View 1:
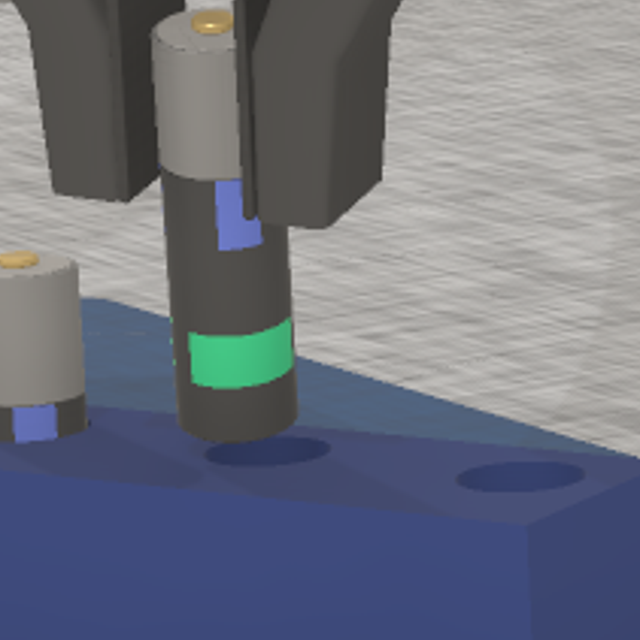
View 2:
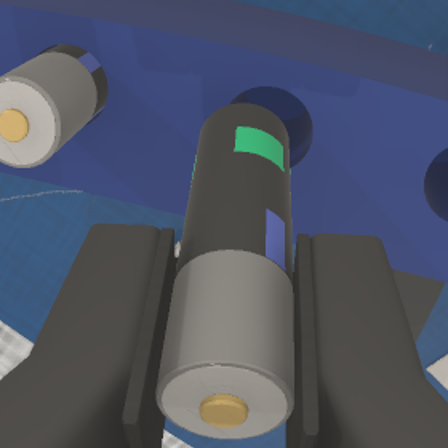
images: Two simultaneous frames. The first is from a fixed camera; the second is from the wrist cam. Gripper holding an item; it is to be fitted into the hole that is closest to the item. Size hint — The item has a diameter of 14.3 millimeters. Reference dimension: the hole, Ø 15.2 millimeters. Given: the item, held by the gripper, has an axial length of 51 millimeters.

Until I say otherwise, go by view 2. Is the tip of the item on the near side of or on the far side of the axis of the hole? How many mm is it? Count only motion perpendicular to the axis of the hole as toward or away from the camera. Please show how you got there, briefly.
View 2: leading end at [244, 140], hole at [266, 130]
View 1: leading end at [238, 418], hole at [267, 451]
Let g be the gap along the axis, d the offset away from view 2's camera, and s the offset to the right in view 2
s ≈ -3.0 mm
In view 2 it looks 2.6 mm out along the axis: 0.33 g + 0.94 d + 0.04 s = 2.6
In view 1 it looks 4.1 mm out along the axis: 0.97 g - 0.17 d - 0.15 s = 4.1
Solving: g = 4.0 mm, d = 1.5 mm
Final answer: far side, 1.5 mm
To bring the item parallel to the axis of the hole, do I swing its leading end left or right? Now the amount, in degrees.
right, 8 deg
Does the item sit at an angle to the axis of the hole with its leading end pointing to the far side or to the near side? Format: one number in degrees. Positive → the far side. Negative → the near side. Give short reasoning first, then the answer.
If it were straight, the item would be seen about 21° from end-on
It's seen about 32° from end-on
Its back end leans 32 - 21 = 11° to the far side, so its leading end points to the near side
Final answer: -11
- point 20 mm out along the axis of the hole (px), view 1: [258, 286]
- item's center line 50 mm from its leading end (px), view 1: [213, 27]
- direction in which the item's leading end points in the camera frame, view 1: [0.02, 0.91, 0.40]
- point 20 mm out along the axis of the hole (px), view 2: [253, 177]
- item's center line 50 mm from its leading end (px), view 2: [224, 406]
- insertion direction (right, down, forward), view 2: [0.19, -0.49, 0.85]
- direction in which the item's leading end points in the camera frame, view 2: [0.09, -0.67, 0.73]
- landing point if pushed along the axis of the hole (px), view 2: [247, 132]
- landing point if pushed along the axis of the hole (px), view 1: [240, 451]
